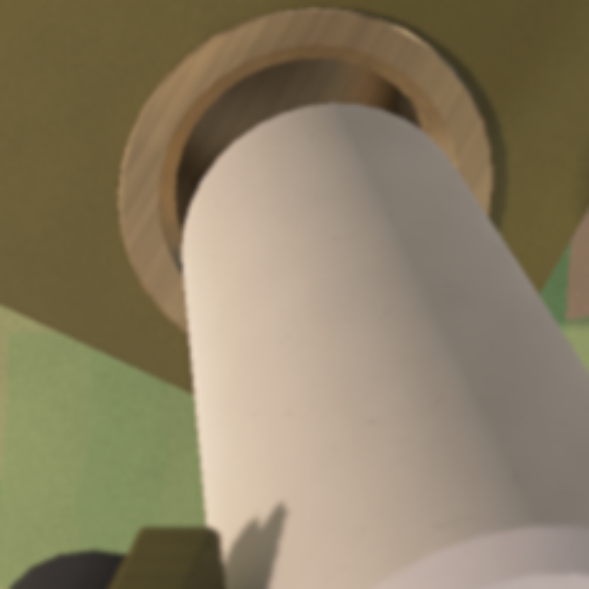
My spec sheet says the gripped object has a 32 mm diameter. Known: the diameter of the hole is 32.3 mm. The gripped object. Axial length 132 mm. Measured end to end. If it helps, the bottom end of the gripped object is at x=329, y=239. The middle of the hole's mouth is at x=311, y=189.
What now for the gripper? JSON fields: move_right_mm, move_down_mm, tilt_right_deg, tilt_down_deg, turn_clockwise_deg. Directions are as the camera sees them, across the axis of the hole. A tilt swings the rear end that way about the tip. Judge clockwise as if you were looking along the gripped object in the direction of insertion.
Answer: {"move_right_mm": 0.0, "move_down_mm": 0.1, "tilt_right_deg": 0, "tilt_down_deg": 0, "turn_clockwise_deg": 0}
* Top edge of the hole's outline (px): x=308, y=61
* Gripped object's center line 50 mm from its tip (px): x=376, y=374
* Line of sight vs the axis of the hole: 14°
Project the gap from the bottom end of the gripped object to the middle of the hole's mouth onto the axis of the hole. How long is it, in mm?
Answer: Unclear when looking along the axis: roughly 22 to 52 mm. A look from the side would settle it.
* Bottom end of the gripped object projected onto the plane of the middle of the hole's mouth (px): x=311, y=188
